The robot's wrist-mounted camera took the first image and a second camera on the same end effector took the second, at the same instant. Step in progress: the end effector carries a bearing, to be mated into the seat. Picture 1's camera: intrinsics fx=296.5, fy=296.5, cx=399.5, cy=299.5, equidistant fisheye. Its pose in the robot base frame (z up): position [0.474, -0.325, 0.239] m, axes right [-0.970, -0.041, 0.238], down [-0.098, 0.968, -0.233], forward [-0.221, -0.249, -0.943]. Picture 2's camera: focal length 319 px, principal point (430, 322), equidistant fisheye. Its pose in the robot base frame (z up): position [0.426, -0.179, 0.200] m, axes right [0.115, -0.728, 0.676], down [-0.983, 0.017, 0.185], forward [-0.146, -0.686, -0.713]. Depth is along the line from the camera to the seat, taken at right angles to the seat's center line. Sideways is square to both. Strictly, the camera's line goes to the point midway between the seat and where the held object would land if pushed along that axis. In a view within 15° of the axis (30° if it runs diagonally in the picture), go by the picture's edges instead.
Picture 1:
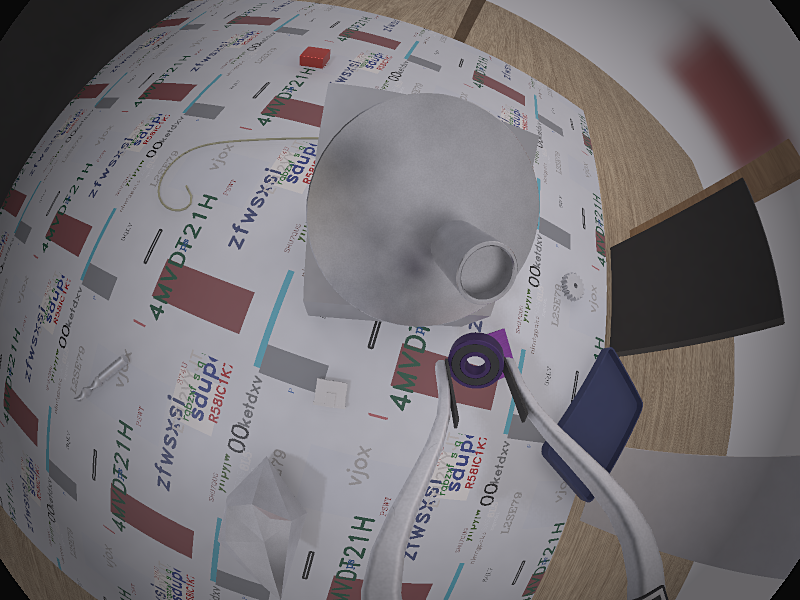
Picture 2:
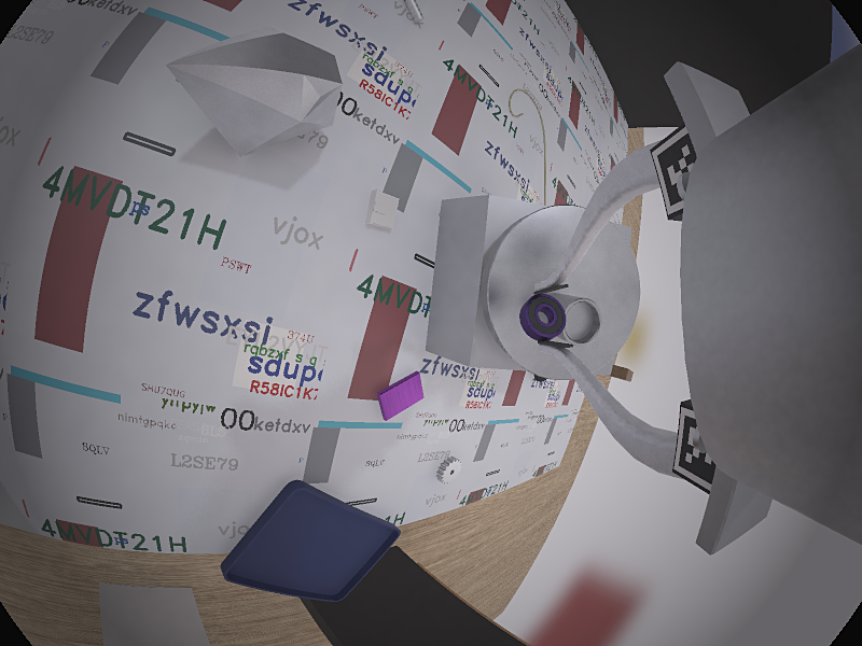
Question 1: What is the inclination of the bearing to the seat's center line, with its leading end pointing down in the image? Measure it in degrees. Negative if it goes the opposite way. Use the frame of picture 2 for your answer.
28

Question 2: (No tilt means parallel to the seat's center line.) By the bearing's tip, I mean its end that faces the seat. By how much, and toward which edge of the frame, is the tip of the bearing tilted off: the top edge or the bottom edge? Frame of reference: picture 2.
28° toward the bottom edge

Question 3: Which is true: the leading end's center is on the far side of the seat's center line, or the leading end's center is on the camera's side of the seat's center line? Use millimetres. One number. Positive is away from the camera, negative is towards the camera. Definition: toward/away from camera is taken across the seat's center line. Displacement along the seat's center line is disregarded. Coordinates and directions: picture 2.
-33.5

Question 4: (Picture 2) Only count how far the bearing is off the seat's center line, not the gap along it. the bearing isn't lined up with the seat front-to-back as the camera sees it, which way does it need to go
back, away from the camera

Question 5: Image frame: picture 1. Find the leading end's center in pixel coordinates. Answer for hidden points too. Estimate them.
(476, 357)

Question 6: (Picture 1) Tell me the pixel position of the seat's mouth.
(488, 274)

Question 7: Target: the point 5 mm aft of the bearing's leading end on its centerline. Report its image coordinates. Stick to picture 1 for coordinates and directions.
(475, 362)

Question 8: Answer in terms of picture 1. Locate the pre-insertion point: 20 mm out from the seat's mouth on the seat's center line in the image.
(510, 294)

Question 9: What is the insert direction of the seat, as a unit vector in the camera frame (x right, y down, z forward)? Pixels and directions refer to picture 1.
[-0.16, -0.44, 0.88]

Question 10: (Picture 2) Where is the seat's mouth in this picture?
(582, 322)

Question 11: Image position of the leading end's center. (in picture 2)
(540, 319)

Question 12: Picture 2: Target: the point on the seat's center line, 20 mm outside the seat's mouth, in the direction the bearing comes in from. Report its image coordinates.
(600, 328)

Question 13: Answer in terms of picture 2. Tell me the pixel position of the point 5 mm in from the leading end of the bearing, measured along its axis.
(544, 316)

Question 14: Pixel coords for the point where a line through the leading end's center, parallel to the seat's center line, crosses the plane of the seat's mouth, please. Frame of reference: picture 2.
(532, 316)

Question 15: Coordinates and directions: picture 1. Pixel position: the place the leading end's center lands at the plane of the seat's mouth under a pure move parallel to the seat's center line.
(467, 341)
